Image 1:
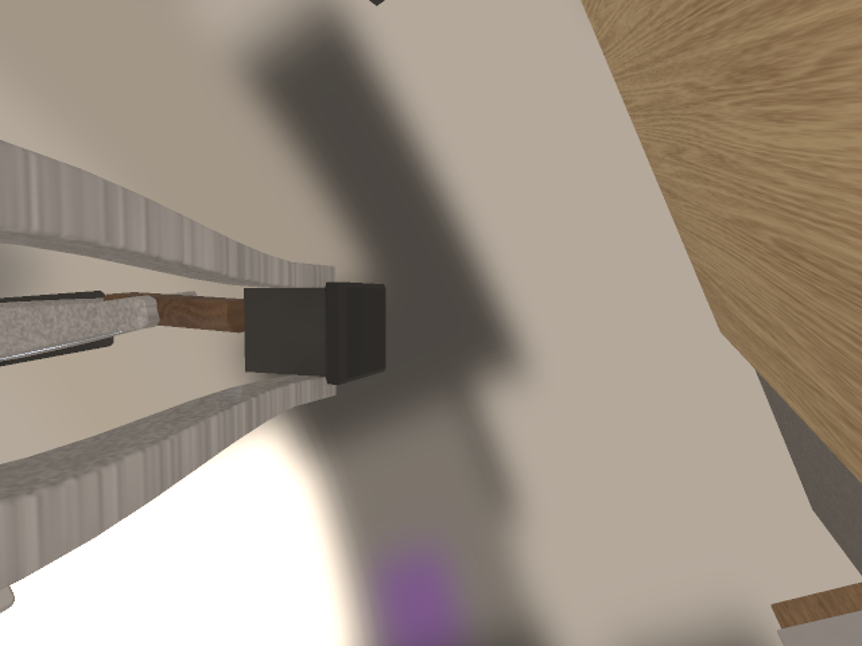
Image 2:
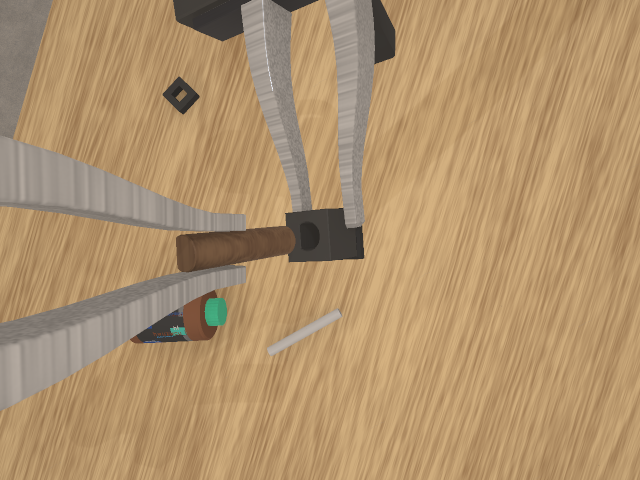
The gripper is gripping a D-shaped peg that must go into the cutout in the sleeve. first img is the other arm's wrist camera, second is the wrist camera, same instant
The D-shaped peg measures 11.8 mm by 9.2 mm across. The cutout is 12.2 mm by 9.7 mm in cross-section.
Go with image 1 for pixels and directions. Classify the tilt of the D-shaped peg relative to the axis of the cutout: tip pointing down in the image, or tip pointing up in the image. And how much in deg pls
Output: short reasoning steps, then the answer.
Tip at (241, 312)
30 mm back along its center line: (163, 306)
If it were straight, that would be at (160, 311)
The difference has a component of 4.5 px up in the image
At about 3.26 px/mm, that's 4.5 / 3.26 = 1.4 mm
Its back end leans asin(1.4 / 30) = 3° that way, so its tip points down in the image
Answer: down, 3°

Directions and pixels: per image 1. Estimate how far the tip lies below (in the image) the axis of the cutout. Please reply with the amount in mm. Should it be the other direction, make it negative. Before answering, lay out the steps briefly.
Tip at (241, 312), cutout at (269, 327)
Gap along the axis ≈ 10.5 mm
Pushed straight in, it lands at (271, 313)
Its miss has a component of 15.0 px up in the image
Scale that way ≈ 3.58 px/mm
Offset = 15.0 / 3.58 = 4.2 mm
Answer: -4.2

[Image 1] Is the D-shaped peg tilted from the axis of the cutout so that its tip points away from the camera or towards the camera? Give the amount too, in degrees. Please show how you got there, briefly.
Tip at (241, 312)
30 mm back along its center line: (163, 306)
If it were straight, that would be at (160, 311)
The difference has a component of 2.8 px away from the camera
At about 2.7 px/mm, that's 2.8 / 2.7 = 1.0 mm
Its back end leans asin(1.0 / 30) = 2° that way, so its tip points towards the camera
Answer: towards, 2°

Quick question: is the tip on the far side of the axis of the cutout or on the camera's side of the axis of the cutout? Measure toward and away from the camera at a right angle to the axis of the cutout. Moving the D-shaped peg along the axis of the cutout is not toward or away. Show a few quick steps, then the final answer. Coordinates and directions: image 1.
Image 1: tip at (241, 312), cutout at (269, 327)
Image 2: tip at (284, 240), cutout at (307, 236)
Let g be the gap along the axis, d the offset away from image 1's camera, and s the offset downward in image 1
s ≈ -4.2 mm
In image 1 it looks 8.0 mm out along the axis: 0.8 g - 0.6 d - 0.01 s = 8.0
In image 2 it looks 1.0 mm across the axis (down is positive): 1.0 d - 0.06 s = 1.0
Solving: g = 10.5 mm, d = 0.7 mm
Answer: far side
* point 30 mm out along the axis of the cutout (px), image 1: (185, 325)
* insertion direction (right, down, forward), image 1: [0.94, 0.02, -0.34]
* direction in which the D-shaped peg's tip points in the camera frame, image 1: [0.93, 0.07, -0.37]
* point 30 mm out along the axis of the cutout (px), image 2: (261, 239)
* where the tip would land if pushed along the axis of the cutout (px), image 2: (299, 239)

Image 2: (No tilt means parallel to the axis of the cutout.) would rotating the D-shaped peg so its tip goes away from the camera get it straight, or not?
yes
